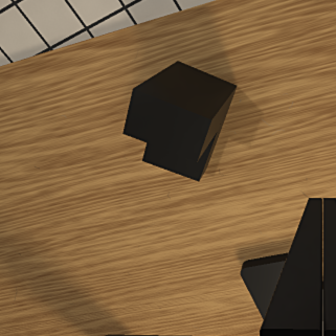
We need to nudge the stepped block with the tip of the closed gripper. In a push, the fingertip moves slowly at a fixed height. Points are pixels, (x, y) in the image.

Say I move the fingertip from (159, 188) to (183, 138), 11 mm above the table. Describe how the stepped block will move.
It slides along with almost no turn.
